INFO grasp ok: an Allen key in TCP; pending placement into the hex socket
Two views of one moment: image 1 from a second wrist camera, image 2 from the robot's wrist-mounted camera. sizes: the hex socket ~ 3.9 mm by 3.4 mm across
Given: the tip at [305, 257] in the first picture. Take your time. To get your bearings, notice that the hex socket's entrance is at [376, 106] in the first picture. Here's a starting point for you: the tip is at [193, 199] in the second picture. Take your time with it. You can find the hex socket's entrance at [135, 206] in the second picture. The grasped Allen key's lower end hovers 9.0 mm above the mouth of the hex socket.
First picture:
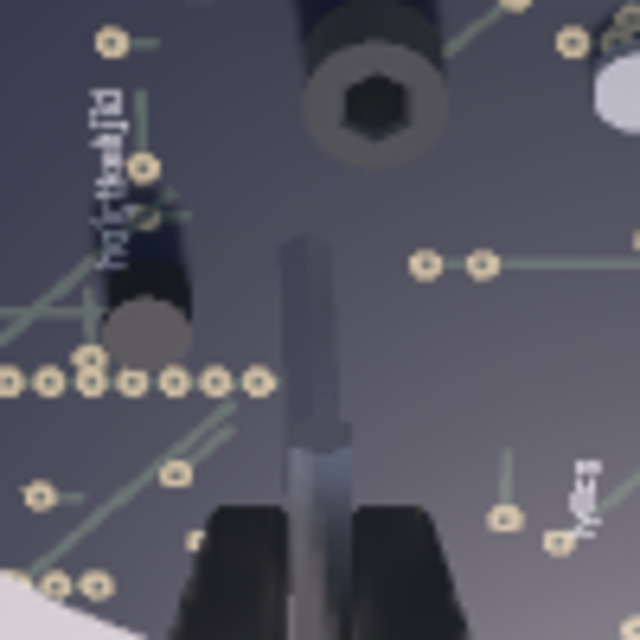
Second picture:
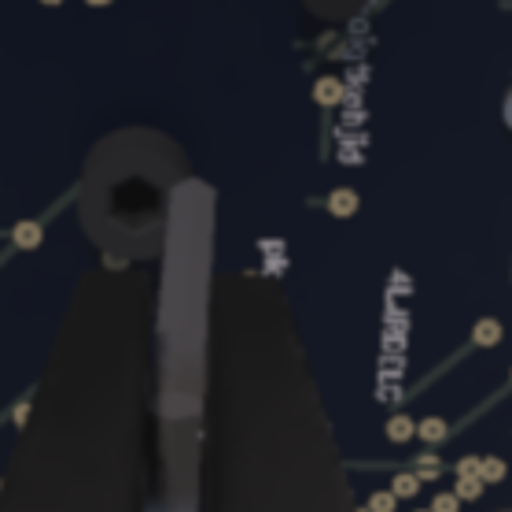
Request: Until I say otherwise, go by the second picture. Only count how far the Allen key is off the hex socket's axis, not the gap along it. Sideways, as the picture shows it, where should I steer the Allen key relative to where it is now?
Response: Further left
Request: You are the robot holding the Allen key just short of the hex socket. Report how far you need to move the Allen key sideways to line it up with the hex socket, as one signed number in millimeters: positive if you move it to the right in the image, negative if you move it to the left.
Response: -3.9 mm
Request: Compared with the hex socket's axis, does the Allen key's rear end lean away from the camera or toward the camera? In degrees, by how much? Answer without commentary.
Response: Away, 1°
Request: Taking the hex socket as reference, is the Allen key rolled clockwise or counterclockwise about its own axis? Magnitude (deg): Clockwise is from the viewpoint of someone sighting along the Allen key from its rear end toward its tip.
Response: 0°
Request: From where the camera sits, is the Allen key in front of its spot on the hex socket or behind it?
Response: in front
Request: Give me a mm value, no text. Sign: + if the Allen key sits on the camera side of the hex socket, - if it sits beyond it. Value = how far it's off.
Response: 4.1
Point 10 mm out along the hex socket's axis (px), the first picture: [378, 203]
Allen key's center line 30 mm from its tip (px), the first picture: [320, 606]
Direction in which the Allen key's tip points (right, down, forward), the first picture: [-0.03, -0.39, 0.92]
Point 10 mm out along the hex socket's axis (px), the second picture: [131, 261]
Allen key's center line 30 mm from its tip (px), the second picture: [175, 410]
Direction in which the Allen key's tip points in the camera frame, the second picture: [0.06, -0.50, 0.87]
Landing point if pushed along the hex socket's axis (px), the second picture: [193, 152]
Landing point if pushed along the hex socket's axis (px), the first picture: [305, 168]
